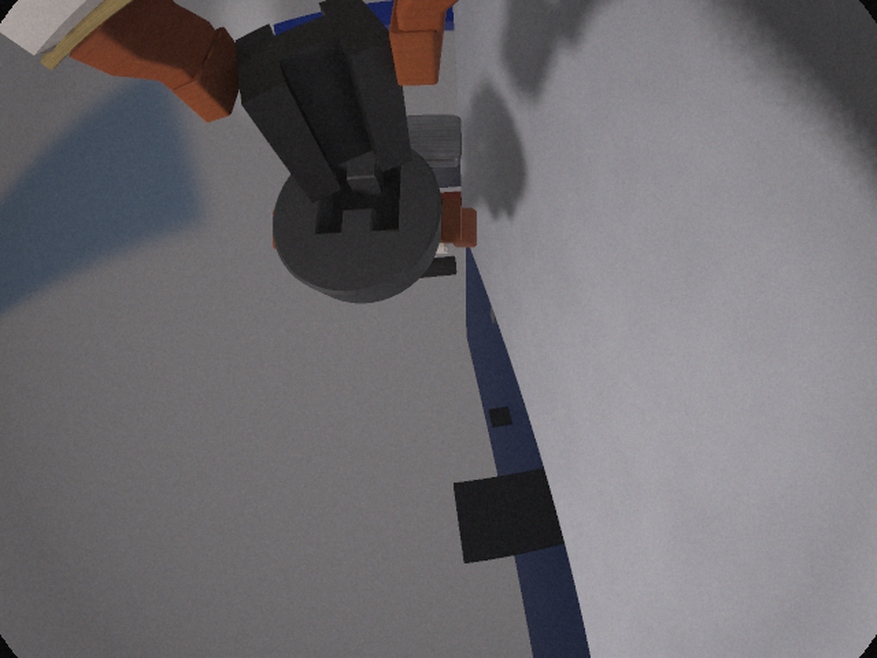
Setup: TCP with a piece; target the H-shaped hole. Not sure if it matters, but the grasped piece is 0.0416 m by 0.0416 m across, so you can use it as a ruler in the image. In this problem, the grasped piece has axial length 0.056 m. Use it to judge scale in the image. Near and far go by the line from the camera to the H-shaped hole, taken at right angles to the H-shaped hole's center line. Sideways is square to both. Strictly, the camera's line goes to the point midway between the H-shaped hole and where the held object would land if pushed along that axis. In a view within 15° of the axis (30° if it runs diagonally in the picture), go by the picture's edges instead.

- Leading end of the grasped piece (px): (346, 144)
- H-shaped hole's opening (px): (359, 192)
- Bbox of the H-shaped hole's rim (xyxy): [316, 156, 401, 231]
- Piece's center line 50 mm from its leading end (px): (309, 51)
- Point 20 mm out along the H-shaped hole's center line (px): (349, 174)
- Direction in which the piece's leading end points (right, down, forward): [0.01, 0.13, 0.99]
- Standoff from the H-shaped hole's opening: 41 mm
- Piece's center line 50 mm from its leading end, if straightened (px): (306, 58)
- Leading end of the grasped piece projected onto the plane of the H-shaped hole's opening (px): (366, 187)

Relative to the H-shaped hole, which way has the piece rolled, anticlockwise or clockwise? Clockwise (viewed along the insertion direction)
Anticlockwise

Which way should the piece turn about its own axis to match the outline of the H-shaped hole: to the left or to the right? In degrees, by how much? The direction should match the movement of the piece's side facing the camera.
Left, 24 deg

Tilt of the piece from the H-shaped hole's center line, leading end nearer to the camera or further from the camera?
Nearer

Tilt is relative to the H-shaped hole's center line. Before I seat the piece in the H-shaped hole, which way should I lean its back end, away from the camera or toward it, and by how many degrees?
Toward the camera, by 4 degrees.

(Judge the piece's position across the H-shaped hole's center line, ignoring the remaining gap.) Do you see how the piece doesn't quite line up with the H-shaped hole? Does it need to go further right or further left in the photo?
It needs to go further left.

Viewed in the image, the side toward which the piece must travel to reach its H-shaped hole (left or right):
Left

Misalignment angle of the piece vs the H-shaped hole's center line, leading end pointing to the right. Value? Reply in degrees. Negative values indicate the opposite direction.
-2

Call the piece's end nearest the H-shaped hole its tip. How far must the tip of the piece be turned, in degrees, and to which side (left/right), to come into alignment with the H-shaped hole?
2 degrees, right

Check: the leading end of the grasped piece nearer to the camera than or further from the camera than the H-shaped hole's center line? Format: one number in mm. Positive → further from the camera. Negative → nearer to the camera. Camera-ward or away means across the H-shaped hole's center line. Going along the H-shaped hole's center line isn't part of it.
1

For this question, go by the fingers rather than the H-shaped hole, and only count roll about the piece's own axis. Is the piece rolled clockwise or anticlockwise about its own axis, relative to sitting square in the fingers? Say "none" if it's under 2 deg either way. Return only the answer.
Anticlockwise
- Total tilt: 4 deg
